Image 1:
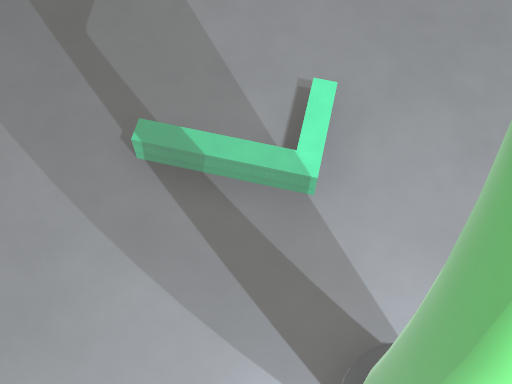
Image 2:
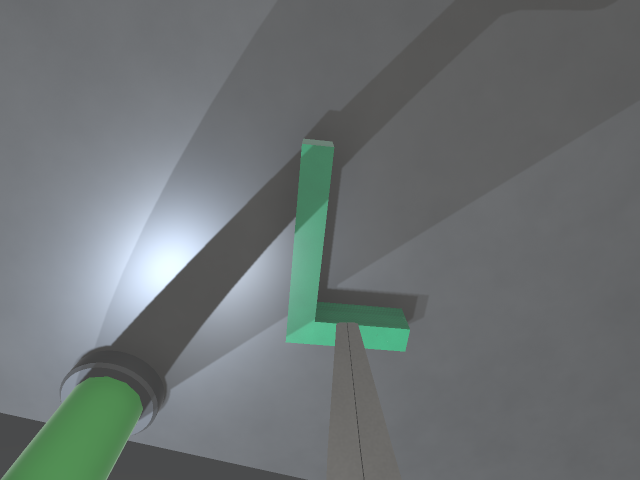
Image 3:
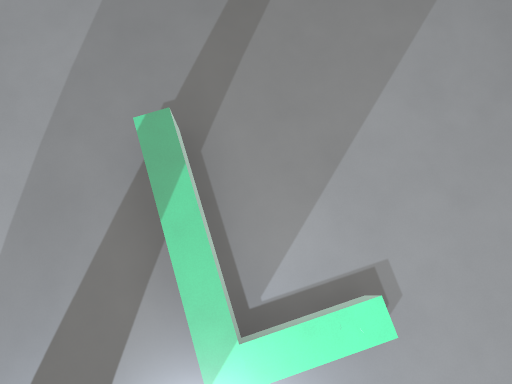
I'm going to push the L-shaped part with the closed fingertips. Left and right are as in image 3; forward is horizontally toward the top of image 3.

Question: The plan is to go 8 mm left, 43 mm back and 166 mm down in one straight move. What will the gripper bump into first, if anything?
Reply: The L-shaped part
